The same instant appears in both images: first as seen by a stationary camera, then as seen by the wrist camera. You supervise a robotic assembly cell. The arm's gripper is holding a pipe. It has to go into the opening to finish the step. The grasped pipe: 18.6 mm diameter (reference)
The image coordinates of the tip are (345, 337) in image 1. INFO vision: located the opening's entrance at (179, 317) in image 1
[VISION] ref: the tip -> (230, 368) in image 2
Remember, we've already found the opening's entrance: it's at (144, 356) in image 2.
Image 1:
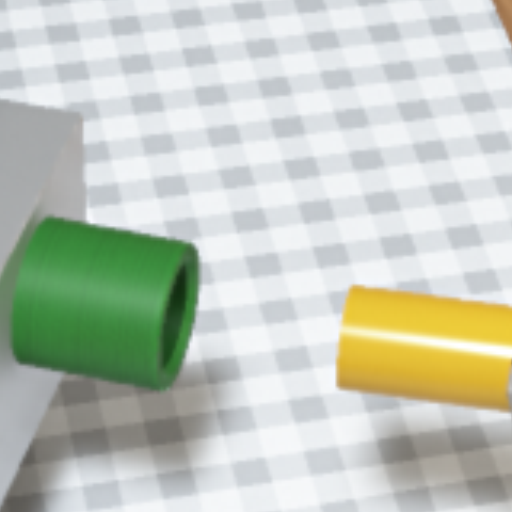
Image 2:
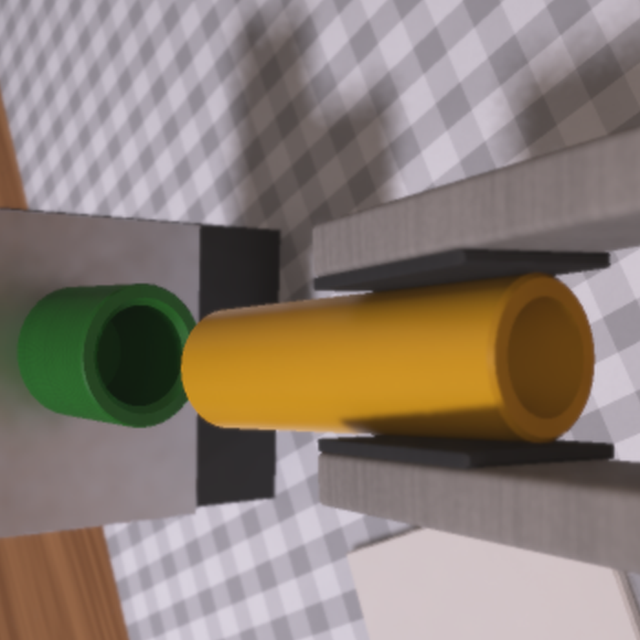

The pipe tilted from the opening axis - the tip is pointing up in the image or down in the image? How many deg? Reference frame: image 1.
Down, 3°
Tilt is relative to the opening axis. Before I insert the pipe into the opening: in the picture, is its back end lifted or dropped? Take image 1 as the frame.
Lifted
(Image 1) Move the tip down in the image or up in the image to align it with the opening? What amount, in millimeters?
Down, 2.0 mm
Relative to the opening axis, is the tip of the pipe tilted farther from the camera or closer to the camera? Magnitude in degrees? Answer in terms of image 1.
Closer, 2°
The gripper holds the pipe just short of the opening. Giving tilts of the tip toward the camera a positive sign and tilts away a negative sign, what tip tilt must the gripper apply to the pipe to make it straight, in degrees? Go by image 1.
-2°
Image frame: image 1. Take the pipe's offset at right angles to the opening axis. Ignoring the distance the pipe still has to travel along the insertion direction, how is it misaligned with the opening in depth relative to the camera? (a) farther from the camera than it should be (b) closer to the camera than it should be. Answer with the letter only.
b
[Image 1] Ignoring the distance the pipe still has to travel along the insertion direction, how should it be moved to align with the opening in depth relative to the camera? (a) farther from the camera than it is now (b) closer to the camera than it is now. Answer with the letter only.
a
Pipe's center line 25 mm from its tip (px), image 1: (487, 356)
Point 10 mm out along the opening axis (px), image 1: (233, 327)
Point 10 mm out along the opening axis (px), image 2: (175, 357)
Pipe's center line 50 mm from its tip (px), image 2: (496, 359)
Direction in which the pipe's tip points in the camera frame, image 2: [-0.54, 0.01, 0.84]
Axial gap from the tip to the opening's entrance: 30.5 mm
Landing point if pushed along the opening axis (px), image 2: (127, 361)
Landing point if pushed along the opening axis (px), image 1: (177, 305)
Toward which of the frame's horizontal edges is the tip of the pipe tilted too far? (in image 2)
Toward the bottom edge
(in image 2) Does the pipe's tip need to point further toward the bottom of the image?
No
